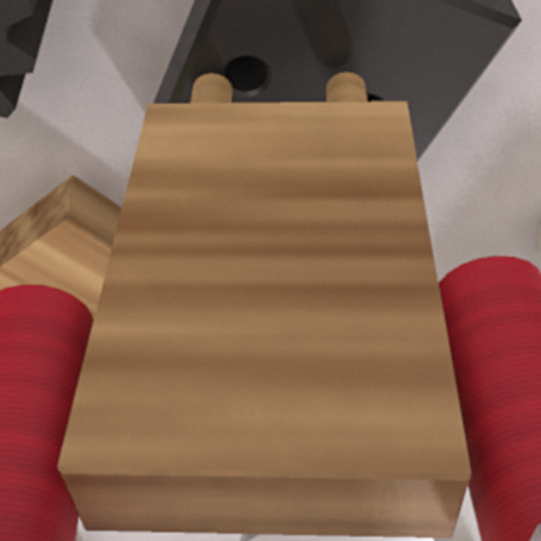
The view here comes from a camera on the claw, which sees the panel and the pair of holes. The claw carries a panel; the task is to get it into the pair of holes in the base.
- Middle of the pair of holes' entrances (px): (305, 94)
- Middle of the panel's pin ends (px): (279, 87)
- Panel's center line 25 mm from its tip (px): (275, 197)
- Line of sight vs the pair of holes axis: 38°
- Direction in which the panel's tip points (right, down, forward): [0.04, -0.67, 0.74]
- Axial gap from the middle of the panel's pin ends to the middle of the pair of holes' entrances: 2 mm
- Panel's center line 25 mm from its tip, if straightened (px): (291, 202)
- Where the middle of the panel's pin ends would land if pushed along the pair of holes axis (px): (278, 80)
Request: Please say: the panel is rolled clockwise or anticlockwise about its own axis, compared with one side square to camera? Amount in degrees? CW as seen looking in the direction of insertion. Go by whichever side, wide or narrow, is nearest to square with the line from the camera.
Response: 3° anticlockwise
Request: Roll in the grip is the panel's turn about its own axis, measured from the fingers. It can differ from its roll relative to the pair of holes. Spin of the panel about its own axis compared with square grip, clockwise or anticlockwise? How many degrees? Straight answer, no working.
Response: 0°
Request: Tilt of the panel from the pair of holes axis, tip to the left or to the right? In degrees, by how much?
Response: 5° right
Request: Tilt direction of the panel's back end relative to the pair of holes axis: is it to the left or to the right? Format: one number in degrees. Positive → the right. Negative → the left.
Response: -5
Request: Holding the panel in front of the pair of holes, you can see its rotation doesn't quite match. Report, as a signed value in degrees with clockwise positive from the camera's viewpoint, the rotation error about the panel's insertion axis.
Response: -25 degrees
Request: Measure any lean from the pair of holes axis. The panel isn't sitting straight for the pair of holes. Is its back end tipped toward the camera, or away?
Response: Toward
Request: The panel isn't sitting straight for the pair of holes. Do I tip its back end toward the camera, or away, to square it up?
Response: Away
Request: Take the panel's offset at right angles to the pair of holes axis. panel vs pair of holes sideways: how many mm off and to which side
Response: 4 mm, left
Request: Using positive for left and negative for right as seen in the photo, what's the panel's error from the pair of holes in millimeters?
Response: +4 mm
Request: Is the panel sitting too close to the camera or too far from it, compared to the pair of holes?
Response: Too close
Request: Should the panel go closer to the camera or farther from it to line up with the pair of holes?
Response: Farther
